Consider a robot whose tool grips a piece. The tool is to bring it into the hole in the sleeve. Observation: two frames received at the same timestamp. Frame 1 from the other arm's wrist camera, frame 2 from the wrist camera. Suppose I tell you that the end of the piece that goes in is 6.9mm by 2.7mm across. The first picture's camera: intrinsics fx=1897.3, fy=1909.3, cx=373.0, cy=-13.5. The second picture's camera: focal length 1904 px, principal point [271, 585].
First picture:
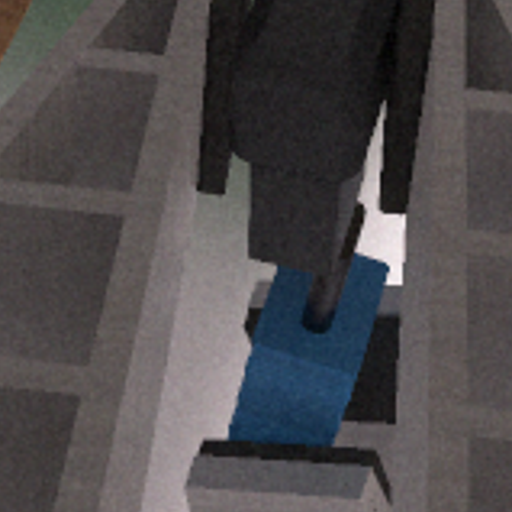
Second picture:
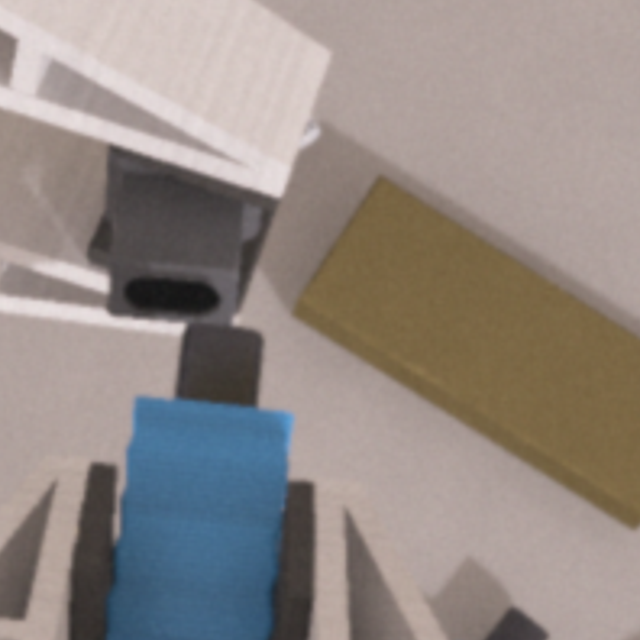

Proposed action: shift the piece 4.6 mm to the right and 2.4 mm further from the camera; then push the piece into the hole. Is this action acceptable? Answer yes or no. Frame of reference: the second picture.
No. That move goes the wrong way. Swing the piece's rear end 8 degrees nearer to the camera, pivoting on its tip. Move the piece 4.6 mm to the left and 2.4 mm further from the camera. Then slide it straight in.
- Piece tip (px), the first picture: [345, 228]
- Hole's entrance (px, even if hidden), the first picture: [307, 217]
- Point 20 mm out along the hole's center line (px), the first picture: [298, 366]
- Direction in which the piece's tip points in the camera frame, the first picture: [0.20, -0.70, -0.69]
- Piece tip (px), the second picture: [223, 334]
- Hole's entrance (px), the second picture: [171, 297]
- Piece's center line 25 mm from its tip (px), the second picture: [192, 597]
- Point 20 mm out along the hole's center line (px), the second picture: [150, 473]
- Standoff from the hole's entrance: 6.1 mm
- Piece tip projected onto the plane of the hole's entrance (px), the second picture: [228, 283]
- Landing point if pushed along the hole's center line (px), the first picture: [349, 179]
